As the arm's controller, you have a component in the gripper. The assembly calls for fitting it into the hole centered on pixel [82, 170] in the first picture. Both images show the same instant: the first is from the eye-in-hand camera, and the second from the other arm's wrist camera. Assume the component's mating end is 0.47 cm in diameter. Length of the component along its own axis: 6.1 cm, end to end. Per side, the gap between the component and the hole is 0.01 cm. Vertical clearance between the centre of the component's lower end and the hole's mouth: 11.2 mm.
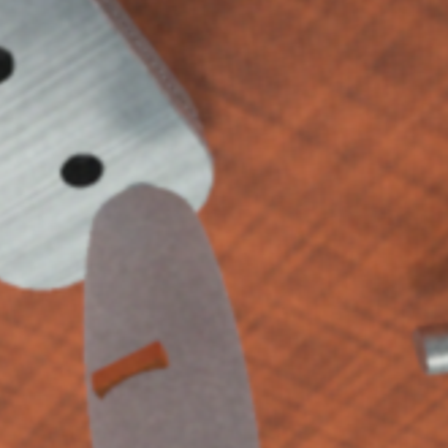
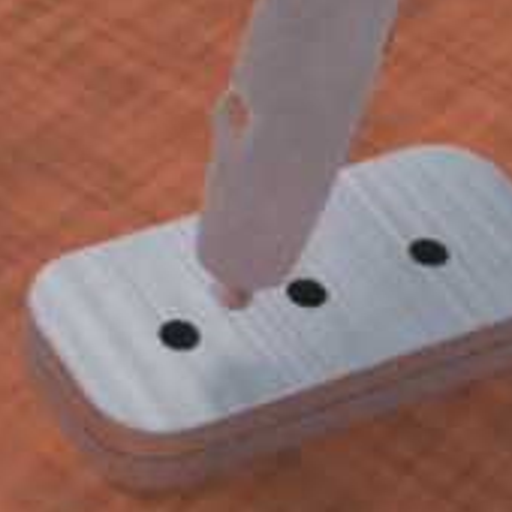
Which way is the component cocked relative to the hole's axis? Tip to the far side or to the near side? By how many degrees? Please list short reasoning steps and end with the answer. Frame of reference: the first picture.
If it were straight, the component would be seen about 39° from end-on
It's seen about 34° from end-on
Its back end leans 39 - 34 = 5° to the near side, so its tip points to the far side
Answer: 5° to the far side
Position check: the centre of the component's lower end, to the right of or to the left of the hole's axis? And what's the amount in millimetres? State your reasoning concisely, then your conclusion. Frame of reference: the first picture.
Tip at [140, 200], hole at [82, 170]
Gap along the axis ≈ 11.2 mm
Pushed straight in, it lands at [124, 137]
Its miss has a component of 48.5 px right
Scale that way ≈ 9.21 px/mm
Offset = 48.5 / 9.21 = 5.3 mm
Answer: 5.3 mm right
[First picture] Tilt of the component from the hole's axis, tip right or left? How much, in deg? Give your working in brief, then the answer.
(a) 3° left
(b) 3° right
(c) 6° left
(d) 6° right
Tip at [140, 200]
30 mm back along its center line: [169, 403]
If it were straight, that would be at [195, 421]
The difference has a component of 22.6 px left
At about 12.33 px/mm, that's 22.6 / 12.33 = 1.8 mm
Its back end leans asin(1.8 / 30) = 3° that way, so its tip points right
Answer: b
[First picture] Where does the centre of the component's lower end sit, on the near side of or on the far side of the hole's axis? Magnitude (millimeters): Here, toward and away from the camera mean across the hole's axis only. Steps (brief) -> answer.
The first picture: tip at [140, 200], hole at [82, 170]
The second picture: tip at [230, 296], hole at [179, 335]
Let g be the gap along the axis, d the offset away from the first picture's camera, and s the offset to the right in the first picture
s ≈ 5.3 mm
In the first picture it looks 4.1 mm out along the axis: 0.6 g + 0.8 d - 0.02 s = 4.1
In the second picture it looks 5.1 mm out along the axis: 0.72 g - 0.2 d - 0.67 s = 5.1
Solving: g = 11.2 mm, d = -3.1 mm
Answer: 3.1 mm to the near side
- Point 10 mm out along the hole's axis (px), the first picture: [93, 227]
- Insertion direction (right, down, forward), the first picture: [0.00, -0.62, 0.78]
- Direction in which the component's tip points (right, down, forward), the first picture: [0.08, -0.57, 0.82]
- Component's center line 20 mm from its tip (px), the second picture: [281, 141]
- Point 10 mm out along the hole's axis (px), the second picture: [193, 269]
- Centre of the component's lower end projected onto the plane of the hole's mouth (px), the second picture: [213, 368]
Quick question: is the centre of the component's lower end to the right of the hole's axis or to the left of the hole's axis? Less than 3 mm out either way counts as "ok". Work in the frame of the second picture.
Right
